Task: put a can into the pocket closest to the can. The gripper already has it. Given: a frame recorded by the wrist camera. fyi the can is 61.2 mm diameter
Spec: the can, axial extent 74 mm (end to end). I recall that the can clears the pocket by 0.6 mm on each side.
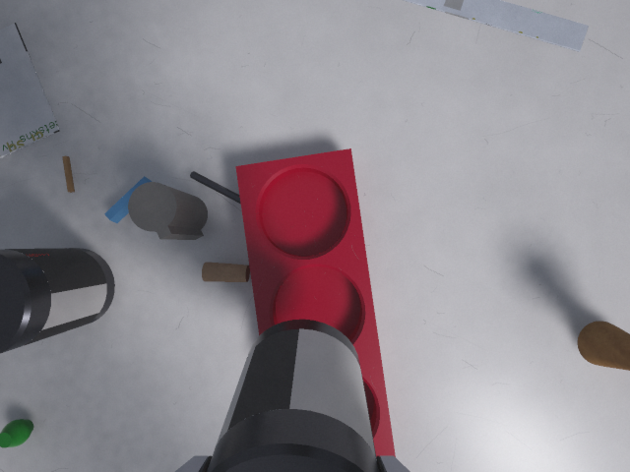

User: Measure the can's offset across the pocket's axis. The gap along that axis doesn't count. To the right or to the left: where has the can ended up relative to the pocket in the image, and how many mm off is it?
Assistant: To the left, 6.3 mm

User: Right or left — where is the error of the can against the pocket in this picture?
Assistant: Left

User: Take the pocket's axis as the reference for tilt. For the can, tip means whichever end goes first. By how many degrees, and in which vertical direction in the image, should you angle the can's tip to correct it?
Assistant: 17.6° down

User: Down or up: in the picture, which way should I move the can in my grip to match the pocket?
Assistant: up

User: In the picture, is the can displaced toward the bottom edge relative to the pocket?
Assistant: Yes

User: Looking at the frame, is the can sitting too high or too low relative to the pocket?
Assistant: Too low
